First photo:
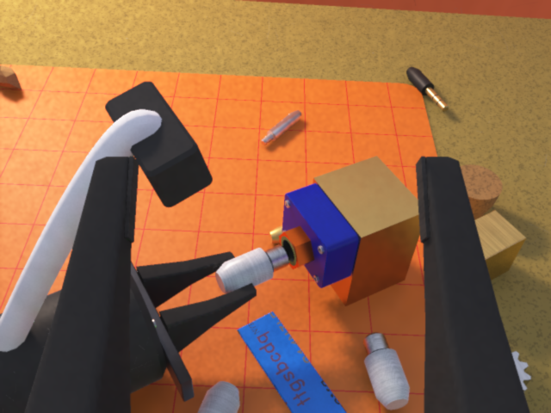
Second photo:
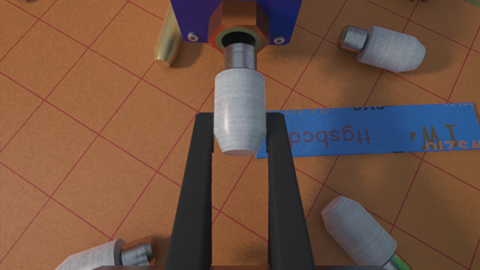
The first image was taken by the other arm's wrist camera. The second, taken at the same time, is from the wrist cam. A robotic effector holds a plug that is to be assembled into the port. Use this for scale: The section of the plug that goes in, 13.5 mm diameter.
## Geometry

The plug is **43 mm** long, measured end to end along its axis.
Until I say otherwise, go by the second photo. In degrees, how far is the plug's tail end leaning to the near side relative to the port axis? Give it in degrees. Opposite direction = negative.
0

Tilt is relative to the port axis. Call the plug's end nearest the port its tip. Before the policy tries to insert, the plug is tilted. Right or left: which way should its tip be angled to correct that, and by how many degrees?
Right, 2 degrees

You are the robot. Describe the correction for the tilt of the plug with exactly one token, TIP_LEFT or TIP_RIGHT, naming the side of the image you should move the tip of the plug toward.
TIP_RIGHT
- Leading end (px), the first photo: (285, 254)
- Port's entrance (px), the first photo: (288, 250)
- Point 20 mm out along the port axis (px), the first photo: (258, 262)
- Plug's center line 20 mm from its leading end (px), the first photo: (255, 267)
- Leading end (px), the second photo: (239, 48)
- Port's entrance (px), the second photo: (238, 42)
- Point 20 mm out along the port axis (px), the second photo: (236, 88)
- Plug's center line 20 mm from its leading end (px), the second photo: (239, 94)
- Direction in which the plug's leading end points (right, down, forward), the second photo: [0.00, -0.97, 0.26]
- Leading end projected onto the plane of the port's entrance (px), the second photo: (240, 44)
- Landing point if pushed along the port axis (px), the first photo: (288, 252)
